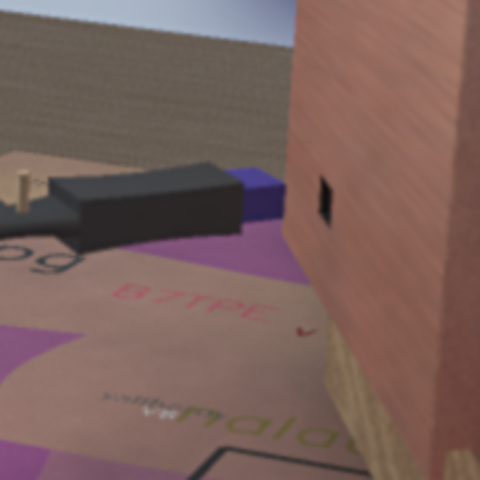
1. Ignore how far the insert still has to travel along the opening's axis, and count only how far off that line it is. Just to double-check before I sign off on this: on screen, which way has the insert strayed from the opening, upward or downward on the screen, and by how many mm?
Upward, 1.4 mm

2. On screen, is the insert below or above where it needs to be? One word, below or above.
above

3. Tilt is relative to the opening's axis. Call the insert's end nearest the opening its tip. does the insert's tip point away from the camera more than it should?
yes

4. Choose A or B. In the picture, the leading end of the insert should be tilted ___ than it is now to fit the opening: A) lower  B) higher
A

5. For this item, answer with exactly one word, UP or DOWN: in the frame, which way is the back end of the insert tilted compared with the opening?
DOWN
